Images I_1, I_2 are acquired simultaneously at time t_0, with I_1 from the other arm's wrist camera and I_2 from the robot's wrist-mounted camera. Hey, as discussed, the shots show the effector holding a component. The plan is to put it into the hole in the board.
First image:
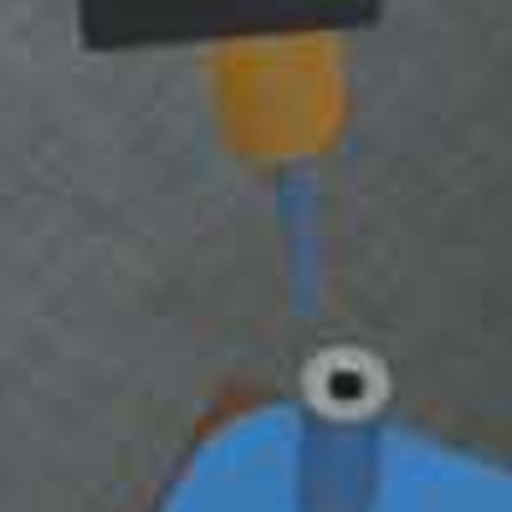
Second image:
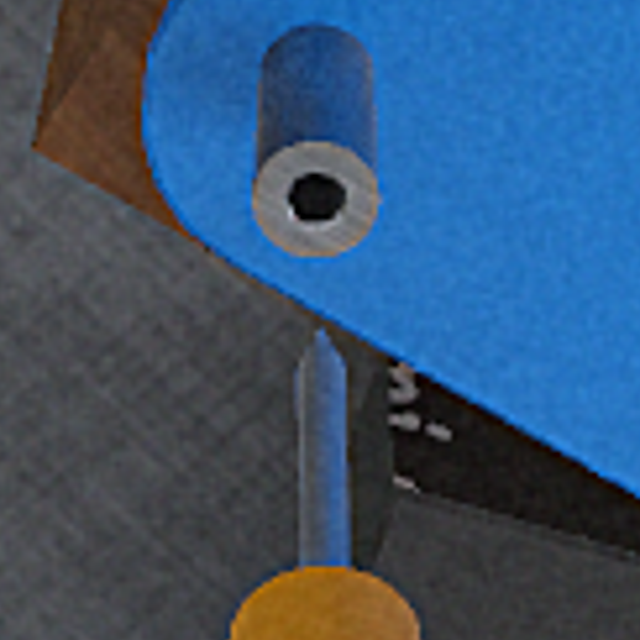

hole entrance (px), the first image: (346, 383)
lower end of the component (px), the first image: (311, 320)
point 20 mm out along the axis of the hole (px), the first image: (360, 219)
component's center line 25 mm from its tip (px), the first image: (278, 102)
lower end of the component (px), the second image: (320, 331)
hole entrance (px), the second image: (315, 200)
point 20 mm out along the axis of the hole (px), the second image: (313, 378)
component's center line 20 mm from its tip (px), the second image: (324, 582)
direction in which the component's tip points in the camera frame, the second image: [-0.01, -0.46, 0.89]
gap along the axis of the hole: 9.0 mm
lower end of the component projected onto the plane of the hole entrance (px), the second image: (321, 254)
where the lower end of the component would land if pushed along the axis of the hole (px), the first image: (306, 390)
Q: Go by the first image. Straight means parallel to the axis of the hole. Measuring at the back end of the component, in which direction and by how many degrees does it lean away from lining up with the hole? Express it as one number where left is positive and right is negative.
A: +7°
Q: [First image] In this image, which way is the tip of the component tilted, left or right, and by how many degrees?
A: Right, 7 degrees
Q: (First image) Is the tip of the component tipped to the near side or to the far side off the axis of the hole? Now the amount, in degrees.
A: far side, 2°
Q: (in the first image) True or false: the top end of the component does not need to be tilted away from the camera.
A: False
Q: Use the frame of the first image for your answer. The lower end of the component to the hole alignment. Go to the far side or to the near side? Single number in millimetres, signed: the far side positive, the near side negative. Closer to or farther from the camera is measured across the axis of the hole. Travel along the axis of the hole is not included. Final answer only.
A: 0.9
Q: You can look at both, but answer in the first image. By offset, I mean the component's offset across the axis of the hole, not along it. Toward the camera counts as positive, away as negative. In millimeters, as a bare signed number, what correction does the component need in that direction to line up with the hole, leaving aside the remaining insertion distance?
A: -0.9
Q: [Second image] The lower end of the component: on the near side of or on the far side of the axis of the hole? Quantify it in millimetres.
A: far side, 2.9 mm
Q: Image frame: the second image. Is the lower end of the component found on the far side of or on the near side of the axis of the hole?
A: far side
